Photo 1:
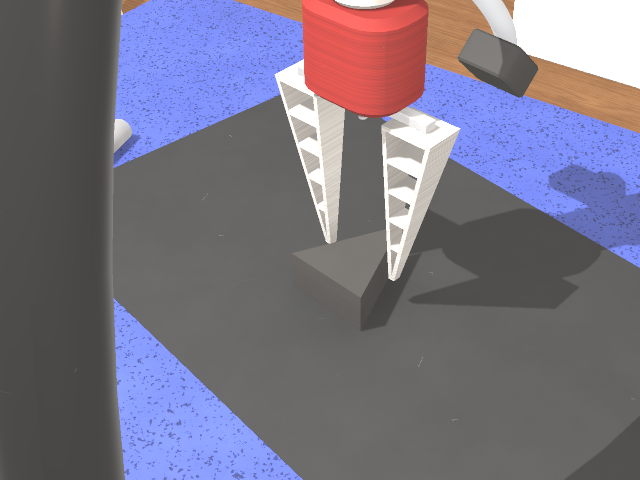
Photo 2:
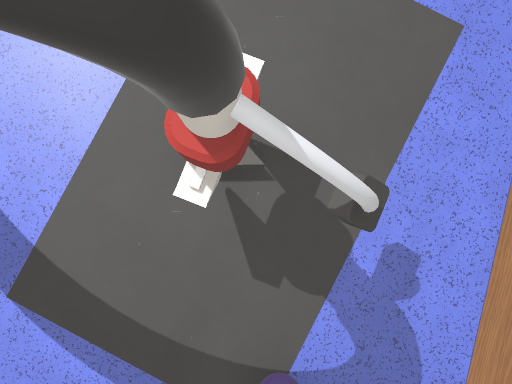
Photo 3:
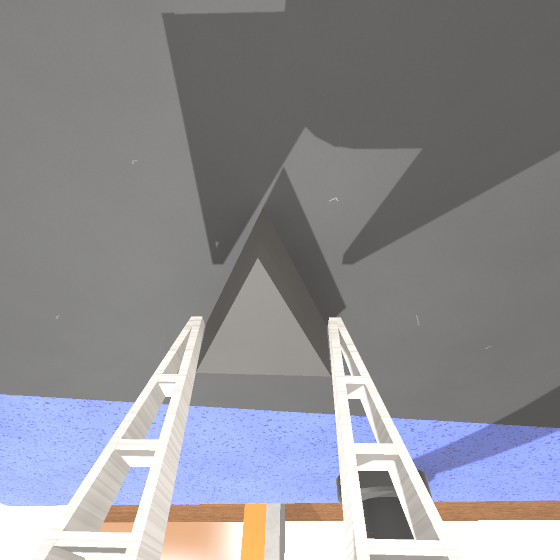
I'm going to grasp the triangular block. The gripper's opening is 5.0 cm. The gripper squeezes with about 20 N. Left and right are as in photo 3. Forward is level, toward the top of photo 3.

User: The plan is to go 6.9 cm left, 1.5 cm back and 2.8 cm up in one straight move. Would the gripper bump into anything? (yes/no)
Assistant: yes
